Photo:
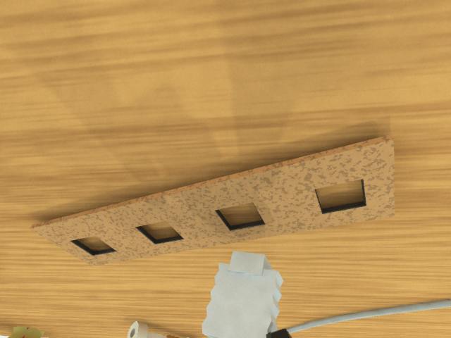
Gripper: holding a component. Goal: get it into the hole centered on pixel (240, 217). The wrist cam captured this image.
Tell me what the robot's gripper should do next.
Tilt the component's back end 12° to the right and 7° toward the viewer, pivoting on its tip. Twist it 4° anticlockwise, as seen from its back end. Move the component 5.3 mm to the left and 15.1 mm toward the viewer. Then guide it straight in.
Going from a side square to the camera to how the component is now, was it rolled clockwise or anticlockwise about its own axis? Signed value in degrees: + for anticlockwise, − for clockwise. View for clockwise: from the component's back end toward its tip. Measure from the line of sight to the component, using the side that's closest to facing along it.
19
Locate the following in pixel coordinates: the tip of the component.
(253, 258)
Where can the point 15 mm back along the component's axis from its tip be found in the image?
(246, 294)
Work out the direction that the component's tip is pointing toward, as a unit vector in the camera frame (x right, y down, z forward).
[0.25, -0.78, 0.57]
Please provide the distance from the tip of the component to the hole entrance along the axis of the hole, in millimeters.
11.0
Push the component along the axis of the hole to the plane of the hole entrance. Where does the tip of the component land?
(252, 236)
